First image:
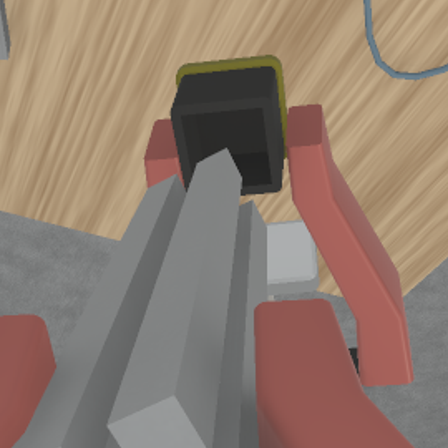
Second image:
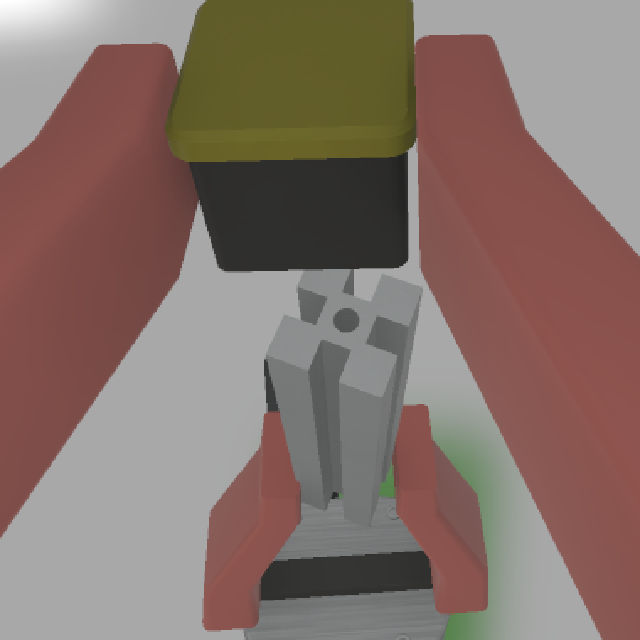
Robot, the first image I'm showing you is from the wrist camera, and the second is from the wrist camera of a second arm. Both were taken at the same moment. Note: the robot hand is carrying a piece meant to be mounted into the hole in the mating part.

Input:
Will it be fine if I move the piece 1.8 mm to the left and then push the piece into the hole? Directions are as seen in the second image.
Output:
Not yet. Tilt the piece's back end 2° to the right and 14° toward the viewer, pivoting on its tip. Roll it 20° clockwise, as seen from its back end. Then make that move, and guide it straight in.

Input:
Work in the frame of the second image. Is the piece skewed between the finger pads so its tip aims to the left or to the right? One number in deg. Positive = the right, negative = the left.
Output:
-1

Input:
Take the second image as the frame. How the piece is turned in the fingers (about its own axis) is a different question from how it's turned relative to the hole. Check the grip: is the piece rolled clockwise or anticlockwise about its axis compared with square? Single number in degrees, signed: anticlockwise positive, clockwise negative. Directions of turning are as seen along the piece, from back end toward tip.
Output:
23
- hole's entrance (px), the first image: (227, 150)
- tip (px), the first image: (208, 208)
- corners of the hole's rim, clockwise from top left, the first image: (180, 115), (262, 107), (272, 184), (194, 190)
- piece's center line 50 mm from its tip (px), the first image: (190, 281)
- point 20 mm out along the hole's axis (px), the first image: (220, 187)
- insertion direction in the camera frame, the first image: [0.05, -0.65, 0.76]
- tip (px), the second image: (346, 320)
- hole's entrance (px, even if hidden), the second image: (317, 198)
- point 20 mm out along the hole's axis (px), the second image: (330, 284)
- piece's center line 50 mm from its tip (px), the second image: (347, 406)
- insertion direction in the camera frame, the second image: [-0.03, -0.73, -0.69]
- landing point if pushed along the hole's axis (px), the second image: (330, 197)
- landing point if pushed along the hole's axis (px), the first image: (220, 150)

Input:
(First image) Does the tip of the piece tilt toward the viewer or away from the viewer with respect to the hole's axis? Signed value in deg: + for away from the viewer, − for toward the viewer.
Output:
14

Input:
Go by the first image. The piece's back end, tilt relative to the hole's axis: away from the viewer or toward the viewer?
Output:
toward
